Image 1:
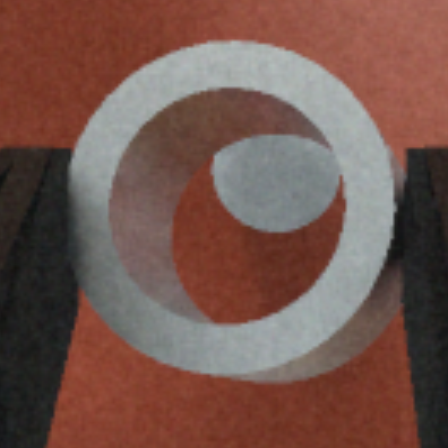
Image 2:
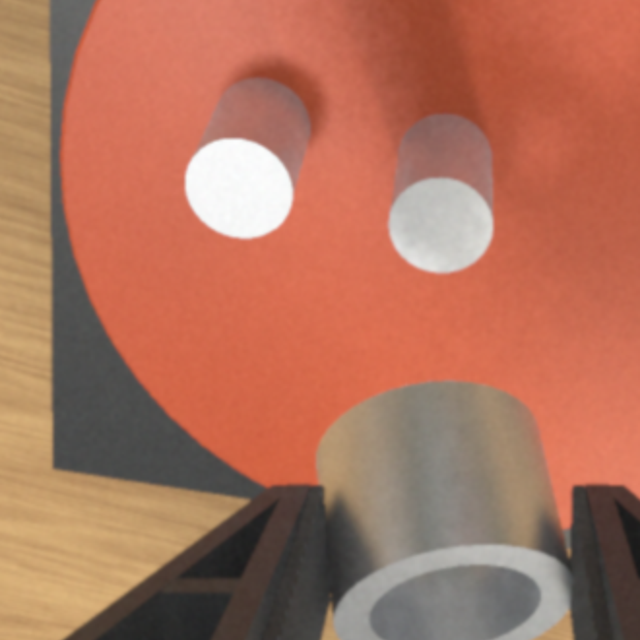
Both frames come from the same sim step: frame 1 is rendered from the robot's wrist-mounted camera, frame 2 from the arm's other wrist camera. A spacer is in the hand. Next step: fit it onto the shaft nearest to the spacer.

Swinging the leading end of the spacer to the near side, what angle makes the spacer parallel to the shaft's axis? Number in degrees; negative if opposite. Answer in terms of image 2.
-17.9
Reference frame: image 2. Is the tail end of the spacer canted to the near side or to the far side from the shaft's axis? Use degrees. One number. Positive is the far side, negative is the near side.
17.9
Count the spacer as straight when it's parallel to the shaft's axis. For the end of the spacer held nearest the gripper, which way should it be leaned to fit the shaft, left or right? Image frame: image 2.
left
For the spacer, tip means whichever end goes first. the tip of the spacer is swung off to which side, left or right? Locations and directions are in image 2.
left
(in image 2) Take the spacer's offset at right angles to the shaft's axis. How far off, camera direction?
2.7 mm too far from the camera.
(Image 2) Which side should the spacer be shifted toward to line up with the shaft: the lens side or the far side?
the lens side
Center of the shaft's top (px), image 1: (276, 169)
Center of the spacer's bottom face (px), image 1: (273, 236)
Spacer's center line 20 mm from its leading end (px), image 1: (226, 205)
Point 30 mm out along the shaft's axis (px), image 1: (274, 222)
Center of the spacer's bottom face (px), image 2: (428, 449)
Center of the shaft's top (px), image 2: (440, 226)
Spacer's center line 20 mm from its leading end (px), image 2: (455, 608)
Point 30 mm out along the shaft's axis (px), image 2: (433, 338)
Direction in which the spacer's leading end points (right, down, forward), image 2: [-0.16, -0.81, 0.56]
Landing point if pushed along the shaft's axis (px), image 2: (440, 244)
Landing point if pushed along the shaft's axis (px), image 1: (276, 146)
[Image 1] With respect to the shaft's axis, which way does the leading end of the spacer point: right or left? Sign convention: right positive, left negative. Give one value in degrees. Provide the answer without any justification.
9.4
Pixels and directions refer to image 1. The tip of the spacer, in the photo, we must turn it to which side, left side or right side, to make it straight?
left
